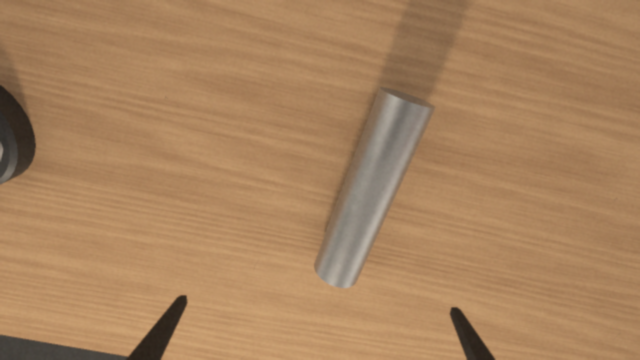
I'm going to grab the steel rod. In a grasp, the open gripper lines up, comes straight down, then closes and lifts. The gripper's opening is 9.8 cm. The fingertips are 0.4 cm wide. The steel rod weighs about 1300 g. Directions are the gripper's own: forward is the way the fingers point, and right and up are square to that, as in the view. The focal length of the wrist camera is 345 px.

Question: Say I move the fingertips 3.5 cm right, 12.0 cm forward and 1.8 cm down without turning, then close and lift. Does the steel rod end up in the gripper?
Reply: No

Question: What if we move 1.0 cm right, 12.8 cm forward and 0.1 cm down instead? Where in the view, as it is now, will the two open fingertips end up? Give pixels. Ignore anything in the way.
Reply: (268, 169) and (406, 175)

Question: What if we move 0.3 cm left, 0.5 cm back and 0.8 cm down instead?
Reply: (176, 325) and (441, 337)

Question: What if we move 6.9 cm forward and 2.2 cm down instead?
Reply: (236, 240) and (405, 247)

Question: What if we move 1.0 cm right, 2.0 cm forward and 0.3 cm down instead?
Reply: (229, 271) and (457, 281)

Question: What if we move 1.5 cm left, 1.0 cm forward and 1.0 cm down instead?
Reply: (163, 298) and (401, 308)

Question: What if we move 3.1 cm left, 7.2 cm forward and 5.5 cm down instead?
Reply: (191, 279) and (347, 286)

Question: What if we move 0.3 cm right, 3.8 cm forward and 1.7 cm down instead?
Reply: (226, 270) and (425, 278)
